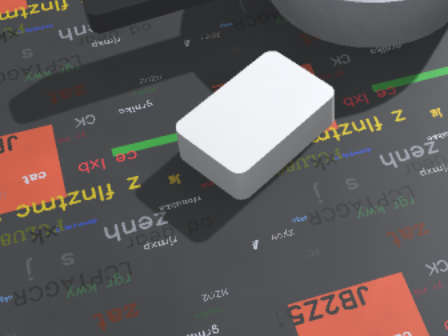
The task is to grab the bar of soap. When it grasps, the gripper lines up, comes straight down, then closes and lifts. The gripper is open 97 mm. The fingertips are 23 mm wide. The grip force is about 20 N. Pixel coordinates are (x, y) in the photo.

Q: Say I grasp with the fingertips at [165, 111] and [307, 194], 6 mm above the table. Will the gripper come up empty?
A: No
